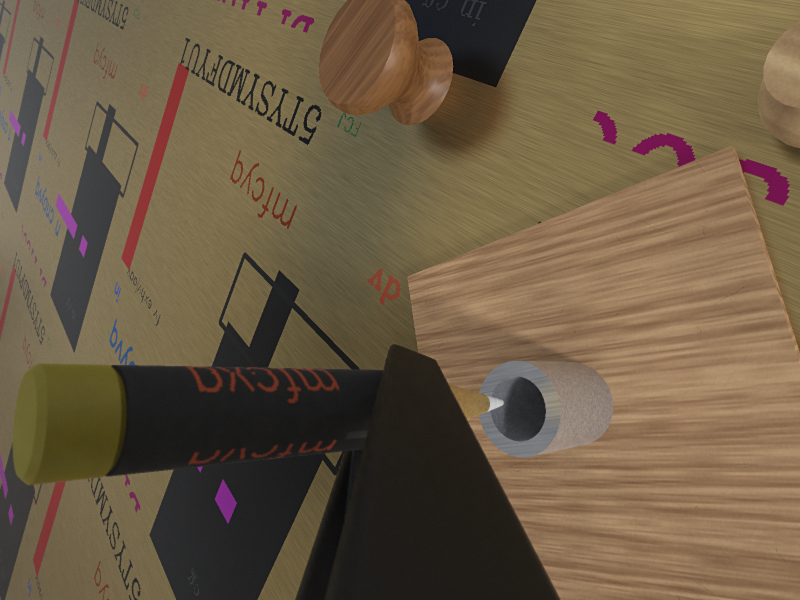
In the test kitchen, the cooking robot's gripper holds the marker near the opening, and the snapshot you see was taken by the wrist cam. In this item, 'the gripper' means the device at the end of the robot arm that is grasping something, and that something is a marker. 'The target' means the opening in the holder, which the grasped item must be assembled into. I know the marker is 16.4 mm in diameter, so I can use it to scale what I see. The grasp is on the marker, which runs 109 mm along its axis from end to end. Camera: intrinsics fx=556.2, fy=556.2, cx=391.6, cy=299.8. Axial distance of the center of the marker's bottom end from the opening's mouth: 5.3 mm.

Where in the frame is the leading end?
(501, 402)
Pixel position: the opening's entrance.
(516, 408)
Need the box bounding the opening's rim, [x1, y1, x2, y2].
[490, 376, 545, 441]
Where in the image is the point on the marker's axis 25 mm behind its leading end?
(438, 405)
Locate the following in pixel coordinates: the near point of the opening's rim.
(545, 406)
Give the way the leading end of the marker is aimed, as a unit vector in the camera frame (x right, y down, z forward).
[0.73, 0.10, 0.68]
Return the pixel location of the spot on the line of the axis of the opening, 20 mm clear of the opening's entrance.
(473, 412)
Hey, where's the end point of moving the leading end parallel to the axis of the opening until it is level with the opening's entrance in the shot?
(511, 401)
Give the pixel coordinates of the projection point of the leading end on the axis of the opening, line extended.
(506, 409)
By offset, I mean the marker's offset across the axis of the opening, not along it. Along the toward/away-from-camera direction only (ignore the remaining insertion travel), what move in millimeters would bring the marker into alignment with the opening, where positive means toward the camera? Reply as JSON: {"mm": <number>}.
{"mm": 1.3}
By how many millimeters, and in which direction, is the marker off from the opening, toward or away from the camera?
1.3 mm away from the camera
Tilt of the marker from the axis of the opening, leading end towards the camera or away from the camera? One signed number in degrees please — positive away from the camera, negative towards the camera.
-2
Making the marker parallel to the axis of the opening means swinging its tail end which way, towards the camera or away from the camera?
Towards
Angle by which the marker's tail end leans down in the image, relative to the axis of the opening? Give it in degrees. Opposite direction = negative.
-1
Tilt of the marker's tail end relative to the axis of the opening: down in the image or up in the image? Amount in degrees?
1° up
